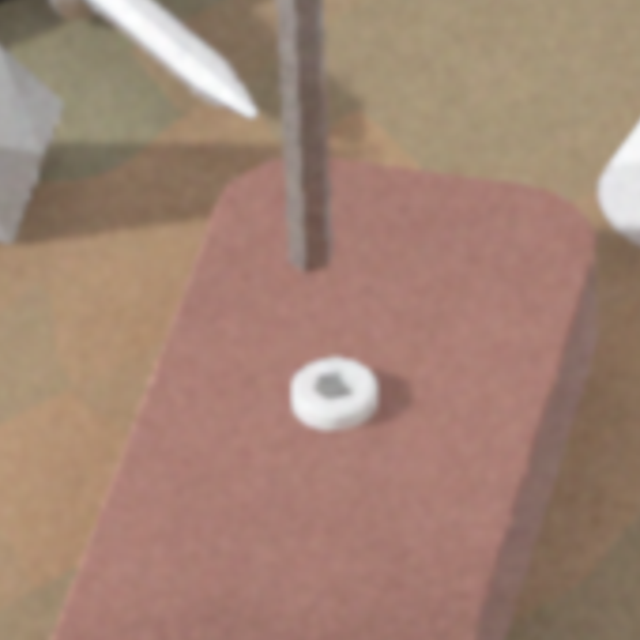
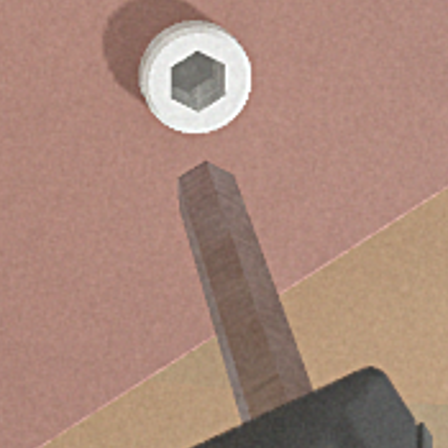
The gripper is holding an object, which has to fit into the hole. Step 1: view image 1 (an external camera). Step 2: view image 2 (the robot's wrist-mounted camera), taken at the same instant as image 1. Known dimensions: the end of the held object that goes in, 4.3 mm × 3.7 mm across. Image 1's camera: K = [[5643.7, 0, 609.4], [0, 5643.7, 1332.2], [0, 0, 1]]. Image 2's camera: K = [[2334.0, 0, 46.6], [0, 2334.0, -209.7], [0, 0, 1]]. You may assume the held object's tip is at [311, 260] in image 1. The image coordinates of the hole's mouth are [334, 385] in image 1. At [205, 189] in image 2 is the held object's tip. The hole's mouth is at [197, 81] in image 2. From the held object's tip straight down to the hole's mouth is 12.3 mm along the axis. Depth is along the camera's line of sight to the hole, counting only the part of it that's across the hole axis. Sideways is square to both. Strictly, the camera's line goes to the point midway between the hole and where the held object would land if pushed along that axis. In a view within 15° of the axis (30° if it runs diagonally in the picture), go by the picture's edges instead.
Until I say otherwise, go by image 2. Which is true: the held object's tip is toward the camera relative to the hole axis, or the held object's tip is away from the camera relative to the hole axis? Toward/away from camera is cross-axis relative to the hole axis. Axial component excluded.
away
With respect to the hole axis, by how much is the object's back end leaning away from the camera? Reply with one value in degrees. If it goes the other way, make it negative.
0
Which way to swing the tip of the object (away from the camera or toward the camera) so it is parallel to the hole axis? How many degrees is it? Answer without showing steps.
0°
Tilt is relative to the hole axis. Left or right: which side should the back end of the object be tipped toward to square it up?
Right
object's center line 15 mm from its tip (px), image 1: [305, 130]
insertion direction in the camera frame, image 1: [0.00, 0.61, 0.79]
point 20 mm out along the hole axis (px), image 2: [248, 169]
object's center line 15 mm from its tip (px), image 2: [235, 278]
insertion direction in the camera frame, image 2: [-0.10, -0.16, 0.98]
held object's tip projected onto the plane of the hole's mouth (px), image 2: [177, 134]
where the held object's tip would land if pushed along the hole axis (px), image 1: [316, 358]
